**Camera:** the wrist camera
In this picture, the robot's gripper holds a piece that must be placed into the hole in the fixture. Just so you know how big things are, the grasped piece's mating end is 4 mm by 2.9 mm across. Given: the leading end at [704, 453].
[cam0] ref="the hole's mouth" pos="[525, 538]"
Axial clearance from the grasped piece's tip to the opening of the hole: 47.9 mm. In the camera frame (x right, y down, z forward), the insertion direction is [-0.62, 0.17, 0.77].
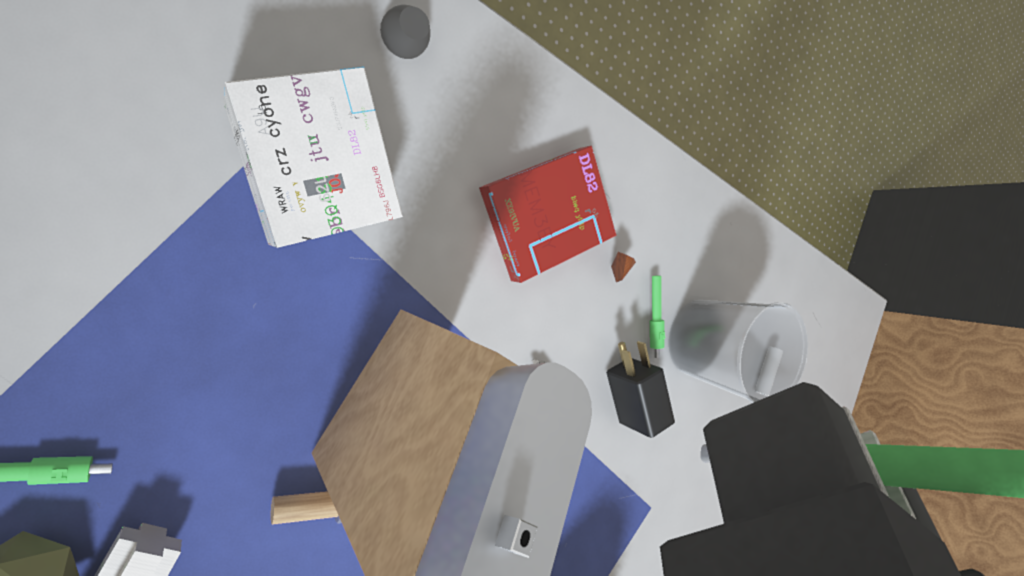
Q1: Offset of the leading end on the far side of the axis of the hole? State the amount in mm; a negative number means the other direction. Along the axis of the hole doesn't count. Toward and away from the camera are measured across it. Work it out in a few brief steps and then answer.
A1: Leading end at [704, 453], hole at [525, 538]
Gap along the axis ≈ 47.9 mm
Pushed straight in, it lands at [556, 442]
Its miss has a component of 18.3 px farther from the camera
Scale that way ≈ 2.71 px/mm
Offset = 18.3 / 2.71 = 6.8 mm
=> 6.8

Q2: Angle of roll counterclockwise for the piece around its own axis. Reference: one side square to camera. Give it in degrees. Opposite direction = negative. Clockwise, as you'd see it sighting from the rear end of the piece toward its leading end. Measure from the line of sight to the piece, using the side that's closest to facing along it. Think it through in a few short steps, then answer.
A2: Across its leading end, its midline runs from [703, 462] to [705, 444]
Square to the camera, that would run from [704, 462] to [703, 443]
So it's rolled about 15° clockwise
=> -15

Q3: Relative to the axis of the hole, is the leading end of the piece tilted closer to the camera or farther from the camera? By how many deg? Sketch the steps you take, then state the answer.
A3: Leading end at [704, 453]
50 mm back along its center line: [1000, 472]
If it were straight, that would be at [1002, 474]
The difference has a component of 1.9 px closer to the camera
At about 2.1 px/mm, that's 1.9 / 2.1 = 0.9 mm
Its rear end leans asin(0.9 / 50) = 1° that way, so its leading end points farther from the camera
=> 1° farther

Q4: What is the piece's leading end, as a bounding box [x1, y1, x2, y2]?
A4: [700, 444, 708, 462]

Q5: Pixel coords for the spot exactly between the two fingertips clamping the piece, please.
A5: [802, 439]

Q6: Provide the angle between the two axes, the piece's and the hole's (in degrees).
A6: 1
